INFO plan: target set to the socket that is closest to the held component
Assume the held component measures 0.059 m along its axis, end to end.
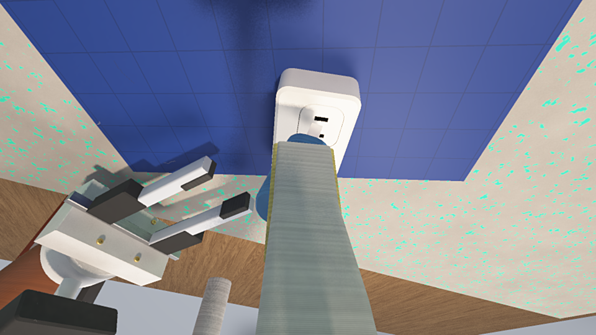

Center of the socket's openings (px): x=319, y=127
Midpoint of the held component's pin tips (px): x=315, y=134
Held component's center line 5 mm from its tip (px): x=313, y=139
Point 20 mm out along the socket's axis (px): x=318, y=151
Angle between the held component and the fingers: 18 degrees
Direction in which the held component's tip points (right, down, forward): [0.29, -0.64, 0.71]
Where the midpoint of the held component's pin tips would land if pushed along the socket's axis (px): x=315, y=124
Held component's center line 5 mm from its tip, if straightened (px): x=314, y=140
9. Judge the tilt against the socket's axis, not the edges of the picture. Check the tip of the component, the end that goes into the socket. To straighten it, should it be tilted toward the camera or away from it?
Toward the camera
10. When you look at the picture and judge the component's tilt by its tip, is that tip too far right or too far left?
The tip is too far right.
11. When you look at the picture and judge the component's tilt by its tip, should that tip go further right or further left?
The tip should go further left.
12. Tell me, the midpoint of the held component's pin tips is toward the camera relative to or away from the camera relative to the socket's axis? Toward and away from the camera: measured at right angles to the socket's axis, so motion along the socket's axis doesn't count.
Toward
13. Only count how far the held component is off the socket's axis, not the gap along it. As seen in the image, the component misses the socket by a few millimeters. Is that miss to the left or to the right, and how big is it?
To the left, 2.2 mm
